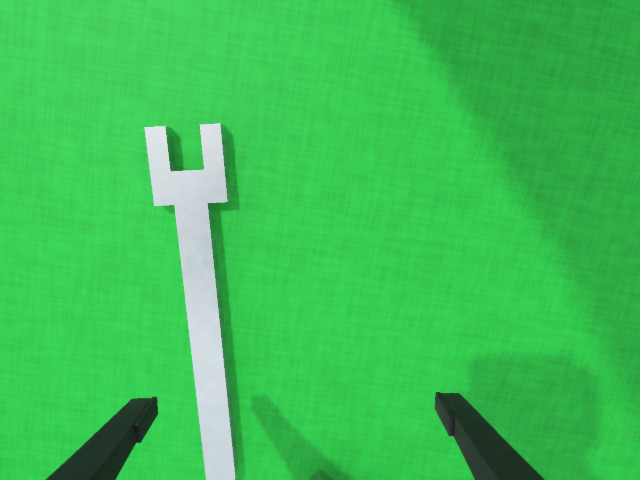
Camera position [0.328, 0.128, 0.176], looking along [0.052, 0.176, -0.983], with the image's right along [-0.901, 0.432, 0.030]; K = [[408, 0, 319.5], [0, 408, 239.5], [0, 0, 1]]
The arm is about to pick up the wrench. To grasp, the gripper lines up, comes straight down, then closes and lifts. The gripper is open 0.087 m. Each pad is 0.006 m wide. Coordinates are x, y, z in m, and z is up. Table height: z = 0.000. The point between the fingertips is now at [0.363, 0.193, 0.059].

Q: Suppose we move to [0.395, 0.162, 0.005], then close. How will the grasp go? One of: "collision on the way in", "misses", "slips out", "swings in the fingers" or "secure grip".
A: secure grip
